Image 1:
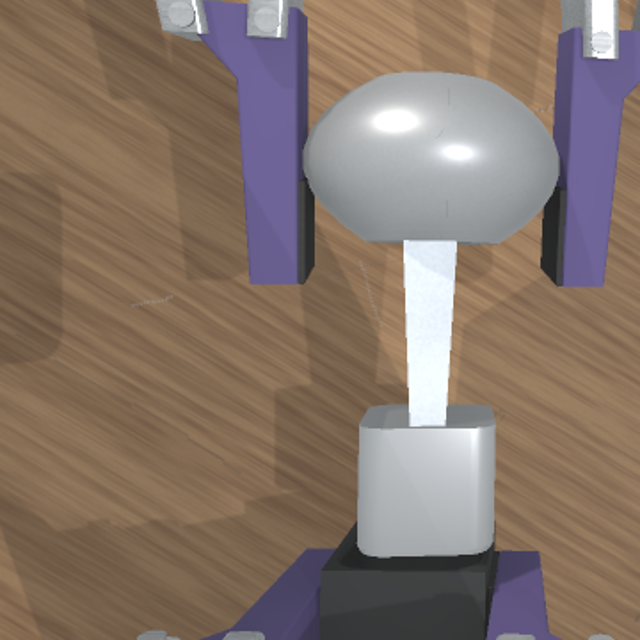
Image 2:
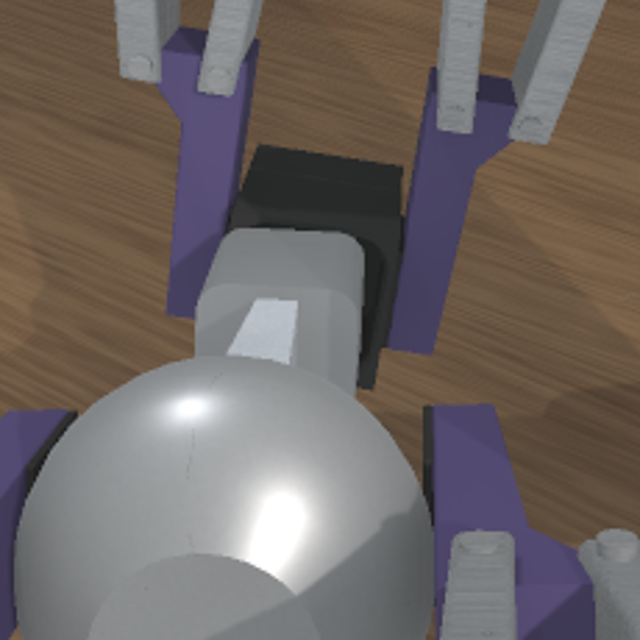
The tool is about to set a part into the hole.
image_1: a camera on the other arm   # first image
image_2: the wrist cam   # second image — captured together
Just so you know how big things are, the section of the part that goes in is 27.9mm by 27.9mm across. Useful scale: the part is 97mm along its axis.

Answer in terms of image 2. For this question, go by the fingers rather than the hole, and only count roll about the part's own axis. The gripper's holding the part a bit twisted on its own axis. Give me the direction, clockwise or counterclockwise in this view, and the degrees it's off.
Clockwise, 4.0°
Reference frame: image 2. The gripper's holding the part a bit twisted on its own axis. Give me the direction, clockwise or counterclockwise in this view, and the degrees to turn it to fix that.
Counterclockwise, 4.0°
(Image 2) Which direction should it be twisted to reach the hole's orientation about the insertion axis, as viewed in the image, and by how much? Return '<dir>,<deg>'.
clockwise,6.3
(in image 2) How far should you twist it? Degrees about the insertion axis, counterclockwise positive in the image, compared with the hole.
-6.3
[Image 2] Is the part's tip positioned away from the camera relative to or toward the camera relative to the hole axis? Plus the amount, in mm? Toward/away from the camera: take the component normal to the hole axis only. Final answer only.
Toward, 2 mm
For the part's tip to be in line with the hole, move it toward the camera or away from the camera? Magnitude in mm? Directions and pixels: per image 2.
Away, 2 mm
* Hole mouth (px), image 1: [416, 542]
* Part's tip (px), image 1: [427, 533]
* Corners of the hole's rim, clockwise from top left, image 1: [365, 520], [486, 522], [476, 568], [333, 566]
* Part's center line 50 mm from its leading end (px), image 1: [431, 302]
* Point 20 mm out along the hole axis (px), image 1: [417, 451]
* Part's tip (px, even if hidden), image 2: [290, 295]
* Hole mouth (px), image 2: [304, 302]
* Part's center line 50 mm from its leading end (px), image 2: [256, 440]
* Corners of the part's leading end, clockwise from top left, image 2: [223, 226], [362, 234], [356, 361], [220, 354]
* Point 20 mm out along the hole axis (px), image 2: [294, 352]
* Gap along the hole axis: 3 mm
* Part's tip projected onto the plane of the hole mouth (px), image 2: [292, 288]
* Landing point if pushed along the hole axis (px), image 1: [427, 546]
